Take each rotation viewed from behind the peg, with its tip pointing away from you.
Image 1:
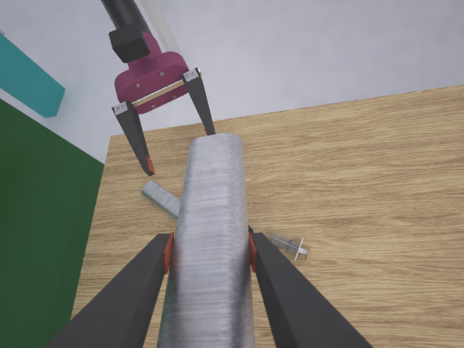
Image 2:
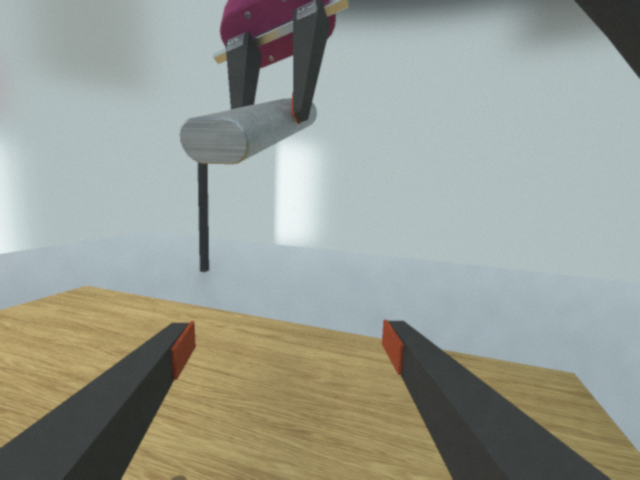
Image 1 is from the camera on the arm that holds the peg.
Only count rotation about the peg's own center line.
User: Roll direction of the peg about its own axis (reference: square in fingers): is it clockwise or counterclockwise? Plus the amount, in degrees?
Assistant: 16° counterclockwise
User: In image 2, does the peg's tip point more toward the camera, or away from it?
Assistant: toward
